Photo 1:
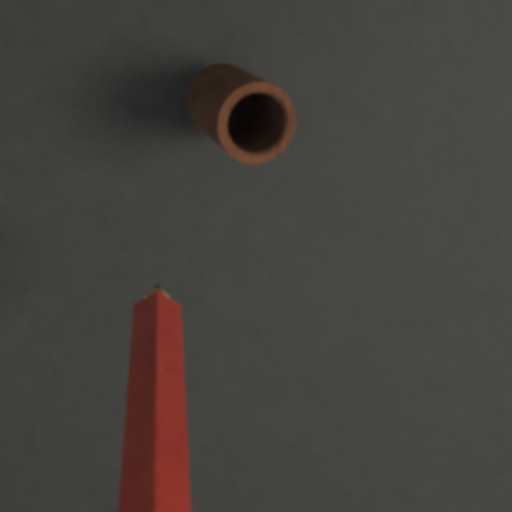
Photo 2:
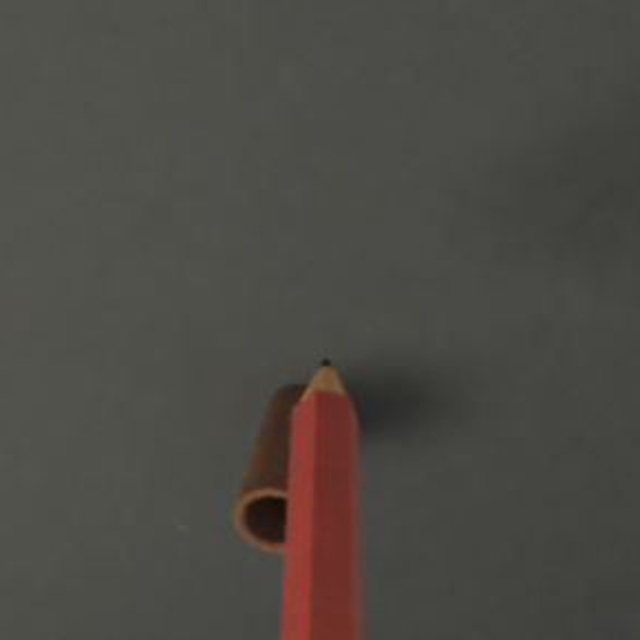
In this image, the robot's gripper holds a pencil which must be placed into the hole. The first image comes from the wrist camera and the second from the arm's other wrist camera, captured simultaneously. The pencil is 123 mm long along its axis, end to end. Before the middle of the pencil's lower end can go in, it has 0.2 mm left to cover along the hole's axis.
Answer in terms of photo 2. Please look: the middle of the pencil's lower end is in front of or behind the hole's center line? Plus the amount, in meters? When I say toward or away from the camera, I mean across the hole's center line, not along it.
0.0385 m in front

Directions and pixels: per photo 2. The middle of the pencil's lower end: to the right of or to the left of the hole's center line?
Right

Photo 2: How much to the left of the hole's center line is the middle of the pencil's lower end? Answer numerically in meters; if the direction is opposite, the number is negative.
-0.0009

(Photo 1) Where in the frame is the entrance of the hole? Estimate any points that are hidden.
[257, 123]

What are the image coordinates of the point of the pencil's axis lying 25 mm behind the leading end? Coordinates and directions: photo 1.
[156, 335]

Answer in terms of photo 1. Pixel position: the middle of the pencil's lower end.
[157, 287]

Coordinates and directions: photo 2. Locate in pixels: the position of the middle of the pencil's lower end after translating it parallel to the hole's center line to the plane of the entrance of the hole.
[326, 360]

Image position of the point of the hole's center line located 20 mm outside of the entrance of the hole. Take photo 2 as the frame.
[253, 598]

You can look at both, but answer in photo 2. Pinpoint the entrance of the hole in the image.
[275, 521]

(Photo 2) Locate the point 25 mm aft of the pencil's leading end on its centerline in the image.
[324, 448]

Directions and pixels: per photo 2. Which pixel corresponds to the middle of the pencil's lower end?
[326, 361]

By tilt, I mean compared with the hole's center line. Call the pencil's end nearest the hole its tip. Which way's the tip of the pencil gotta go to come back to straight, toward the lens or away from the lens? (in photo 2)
Toward

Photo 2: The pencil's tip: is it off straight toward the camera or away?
Away, by 5.7°.

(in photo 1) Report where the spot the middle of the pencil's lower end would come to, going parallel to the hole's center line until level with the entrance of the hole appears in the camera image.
[157, 287]

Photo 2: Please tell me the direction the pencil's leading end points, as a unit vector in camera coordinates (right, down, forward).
[-0.05, -0.61, 0.79]

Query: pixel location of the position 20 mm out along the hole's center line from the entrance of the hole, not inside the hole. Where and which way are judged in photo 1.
[285, 142]
